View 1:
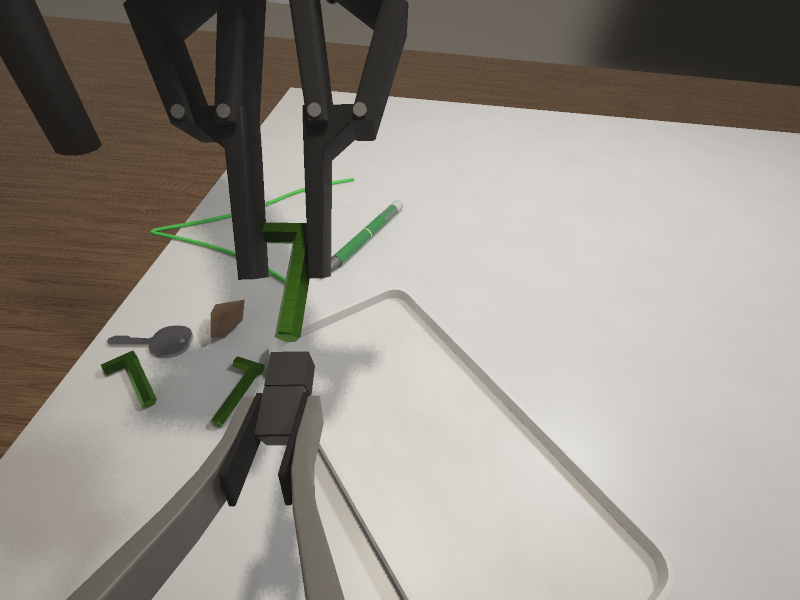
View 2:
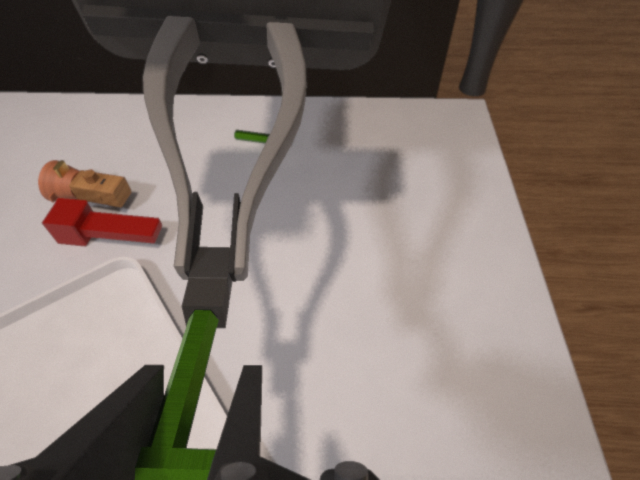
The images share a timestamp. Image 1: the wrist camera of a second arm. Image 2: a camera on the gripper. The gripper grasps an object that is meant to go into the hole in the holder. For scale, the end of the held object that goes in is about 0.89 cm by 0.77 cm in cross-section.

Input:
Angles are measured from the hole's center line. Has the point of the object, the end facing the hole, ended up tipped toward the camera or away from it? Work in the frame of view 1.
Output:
Away from it
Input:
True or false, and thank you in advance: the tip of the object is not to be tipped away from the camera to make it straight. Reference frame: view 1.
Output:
True
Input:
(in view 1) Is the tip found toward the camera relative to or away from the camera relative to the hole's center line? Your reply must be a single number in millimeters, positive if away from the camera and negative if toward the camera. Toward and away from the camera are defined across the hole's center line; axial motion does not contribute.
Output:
-5.4
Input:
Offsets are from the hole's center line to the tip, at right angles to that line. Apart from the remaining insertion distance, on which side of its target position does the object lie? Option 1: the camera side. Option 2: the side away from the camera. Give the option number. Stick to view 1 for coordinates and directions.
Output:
1
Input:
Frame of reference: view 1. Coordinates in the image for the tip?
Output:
(287, 338)
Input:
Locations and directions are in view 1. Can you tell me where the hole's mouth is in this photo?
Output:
(293, 359)
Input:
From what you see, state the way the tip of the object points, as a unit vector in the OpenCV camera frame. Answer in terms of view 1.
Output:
[-0.02, 0.88, -0.47]
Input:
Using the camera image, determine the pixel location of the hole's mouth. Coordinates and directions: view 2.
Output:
(204, 317)
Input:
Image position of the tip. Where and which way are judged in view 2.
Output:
(204, 318)
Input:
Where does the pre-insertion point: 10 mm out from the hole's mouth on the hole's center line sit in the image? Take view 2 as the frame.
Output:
(198, 344)
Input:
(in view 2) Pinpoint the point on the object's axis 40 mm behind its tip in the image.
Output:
(167, 447)
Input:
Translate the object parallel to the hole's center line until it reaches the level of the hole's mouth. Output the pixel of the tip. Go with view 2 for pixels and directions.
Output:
(206, 305)
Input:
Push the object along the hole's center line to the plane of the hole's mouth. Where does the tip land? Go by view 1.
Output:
(285, 351)
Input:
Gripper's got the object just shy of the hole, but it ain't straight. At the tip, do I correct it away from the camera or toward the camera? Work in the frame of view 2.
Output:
Toward
